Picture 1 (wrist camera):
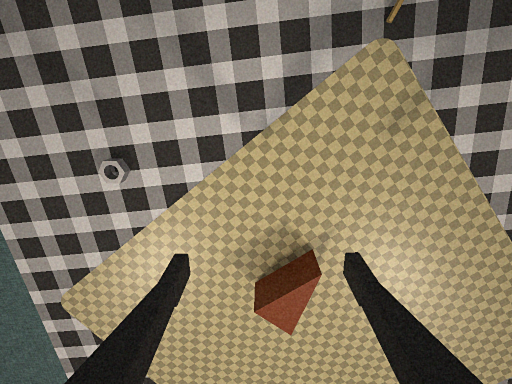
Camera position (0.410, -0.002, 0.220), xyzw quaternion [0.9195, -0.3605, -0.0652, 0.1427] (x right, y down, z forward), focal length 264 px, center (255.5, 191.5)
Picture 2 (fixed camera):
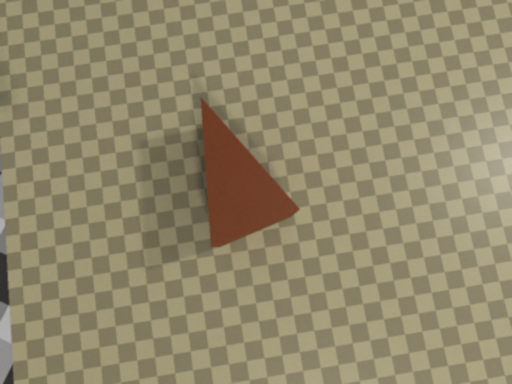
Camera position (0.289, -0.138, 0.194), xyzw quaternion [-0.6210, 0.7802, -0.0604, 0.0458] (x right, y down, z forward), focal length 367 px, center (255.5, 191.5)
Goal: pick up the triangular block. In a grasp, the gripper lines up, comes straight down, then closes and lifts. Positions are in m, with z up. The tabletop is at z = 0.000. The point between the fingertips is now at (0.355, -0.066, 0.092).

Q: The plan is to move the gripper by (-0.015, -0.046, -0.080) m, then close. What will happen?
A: It's held firmly, and lifts cleanly.
